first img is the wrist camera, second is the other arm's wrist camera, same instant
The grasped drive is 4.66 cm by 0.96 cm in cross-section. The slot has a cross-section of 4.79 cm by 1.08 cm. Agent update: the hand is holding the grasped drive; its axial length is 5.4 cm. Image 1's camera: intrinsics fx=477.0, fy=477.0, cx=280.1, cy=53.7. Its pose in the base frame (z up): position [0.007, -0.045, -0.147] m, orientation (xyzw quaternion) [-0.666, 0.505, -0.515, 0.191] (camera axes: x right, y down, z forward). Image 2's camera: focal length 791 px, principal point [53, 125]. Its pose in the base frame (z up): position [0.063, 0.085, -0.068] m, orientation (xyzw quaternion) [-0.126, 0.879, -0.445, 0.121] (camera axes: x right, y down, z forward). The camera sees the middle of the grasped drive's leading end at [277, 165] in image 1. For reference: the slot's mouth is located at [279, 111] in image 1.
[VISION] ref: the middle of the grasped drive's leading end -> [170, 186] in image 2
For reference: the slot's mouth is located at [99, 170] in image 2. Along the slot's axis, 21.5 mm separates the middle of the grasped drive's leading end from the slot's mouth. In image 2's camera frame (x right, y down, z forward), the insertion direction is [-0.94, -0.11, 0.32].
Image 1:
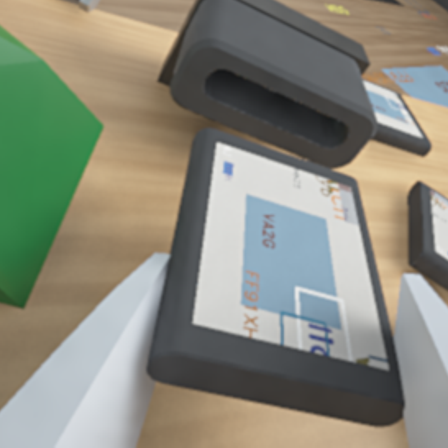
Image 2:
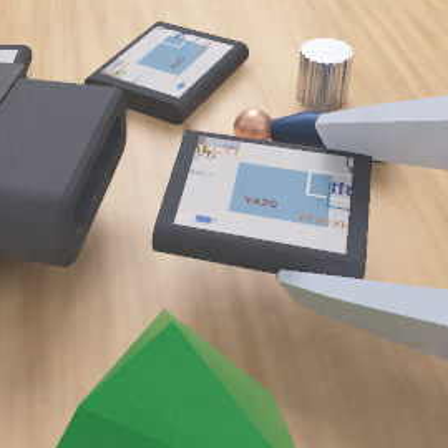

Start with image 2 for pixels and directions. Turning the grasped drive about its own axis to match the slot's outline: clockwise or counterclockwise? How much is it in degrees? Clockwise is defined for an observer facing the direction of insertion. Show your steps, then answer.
Across its leading end, its midline runs from [151, 244] to [186, 135]
Matched to the slot, that would run from [151, 240] to [186, 140]
So it's rolled about 4° counterclockwise
=> 4° clockwise

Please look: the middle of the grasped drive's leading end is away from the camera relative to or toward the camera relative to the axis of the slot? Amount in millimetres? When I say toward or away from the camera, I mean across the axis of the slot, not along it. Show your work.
Image 2: leading end at [170, 186], slot at [99, 170]
Image 1: leading end at [277, 165], slot at [279, 111]
Let g be the gap along the axis, d the offset away from image 2's camera, and s the offset downward in image 2
s ≈ 1.8 mm
In image 2 it looks 21.2 mm out along the axis: 0.96 g + 0.26 d = 21.2
In image 1 it looks 14.1 mm out along the axis: 0.58 g + 0.78 d + 0.24 s = 14.1
Solving: g = 21.7 mm, d = 1.4 mm
=> 1.4 mm away

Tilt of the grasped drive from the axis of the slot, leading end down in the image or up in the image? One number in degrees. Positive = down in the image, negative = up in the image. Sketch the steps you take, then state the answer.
Leading end at [170, 186]
50 mm back along its center line: [350, 215]
If it were straight, that would be at [351, 212]
The difference has a component of 3.8 px down in the image
At about 3.66 px/mm, that's 3.8 / 3.66 = 1.0 mm
Its rear end leans asin(1.0 / 50) = 1° that way, so its leading end points up in the image
=> -1

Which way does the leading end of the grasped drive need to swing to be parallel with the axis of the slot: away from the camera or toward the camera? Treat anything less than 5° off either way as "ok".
ok

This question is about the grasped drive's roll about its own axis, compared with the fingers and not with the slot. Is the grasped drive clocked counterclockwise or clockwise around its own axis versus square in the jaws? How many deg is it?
23° clockwise

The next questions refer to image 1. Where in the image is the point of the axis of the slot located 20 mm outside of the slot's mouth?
[281, 154]

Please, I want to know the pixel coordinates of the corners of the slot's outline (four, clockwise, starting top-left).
[215, 64], [354, 128], [335, 152], [198, 93]

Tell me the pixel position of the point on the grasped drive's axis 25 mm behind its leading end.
[280, 245]

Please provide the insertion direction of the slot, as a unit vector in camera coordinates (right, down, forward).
[-0.04, -0.48, 0.88]

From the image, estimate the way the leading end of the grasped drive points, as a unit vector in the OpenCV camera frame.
[-0.03, -0.50, 0.87]

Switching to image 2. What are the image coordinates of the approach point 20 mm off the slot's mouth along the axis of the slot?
[165, 179]

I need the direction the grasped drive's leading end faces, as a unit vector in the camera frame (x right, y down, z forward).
[-0.94, -0.14, 0.31]

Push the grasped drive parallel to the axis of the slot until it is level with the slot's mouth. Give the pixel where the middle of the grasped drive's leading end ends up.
[100, 176]

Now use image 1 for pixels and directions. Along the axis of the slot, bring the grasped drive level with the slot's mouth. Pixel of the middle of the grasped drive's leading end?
[275, 116]
